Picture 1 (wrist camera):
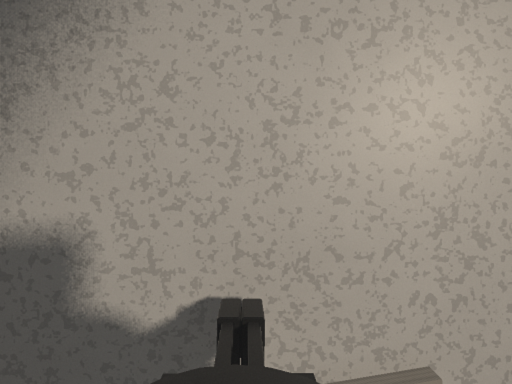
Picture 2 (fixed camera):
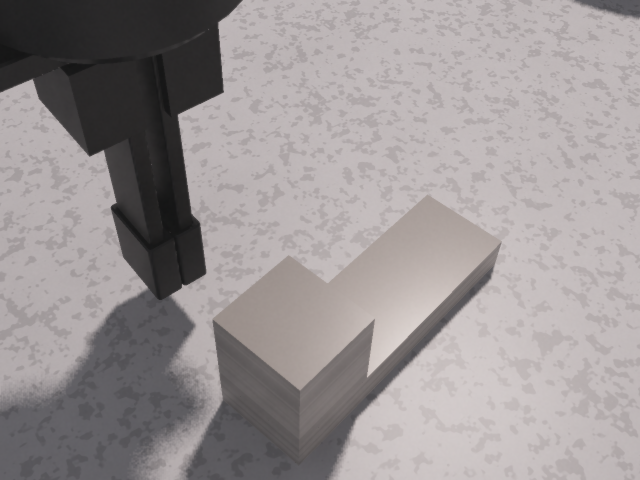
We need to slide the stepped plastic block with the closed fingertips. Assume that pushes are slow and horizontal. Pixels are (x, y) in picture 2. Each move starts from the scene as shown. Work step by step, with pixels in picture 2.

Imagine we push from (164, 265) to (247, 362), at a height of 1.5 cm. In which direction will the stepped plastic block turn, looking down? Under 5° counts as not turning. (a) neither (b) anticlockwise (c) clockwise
Center of mass: (340, 329)
Looking along the push, its line passes 2.7 cm right of the center of mass.
Pushing on the right turns it counterclockwise.
Answer: b

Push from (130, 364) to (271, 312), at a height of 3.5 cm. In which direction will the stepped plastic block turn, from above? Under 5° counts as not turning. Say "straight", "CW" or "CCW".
Center of mass: (340, 329)
The line of the push goes through the center of mass.
That leaves almost no lever to turn it.
Answer: straight

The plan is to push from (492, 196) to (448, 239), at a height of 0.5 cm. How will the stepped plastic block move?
Center of mass: (340, 329)
Looking along the push, its line passes 0.1 cm right of the center of mass.
That leaves almost no lever to turn it.
Answer: It slides along with almost no turn.

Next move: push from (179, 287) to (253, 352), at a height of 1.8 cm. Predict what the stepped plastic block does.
Center of mass: (340, 329)
Looking along the push, its line passes 2.4 cm right of the center of mass.
Pushing on the right turns it counterclockwise.
Answer: It slides, and turns counterclockwise by about 15° (seen from above).

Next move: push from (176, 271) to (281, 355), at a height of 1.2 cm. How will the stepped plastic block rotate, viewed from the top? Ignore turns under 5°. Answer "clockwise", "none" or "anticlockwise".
Center of mass: (340, 329)
Looking along the push, its line passes 1.6 cm right of the center of mass.
Pushing on the right turns it counterclockwise.
Answer: anticlockwise
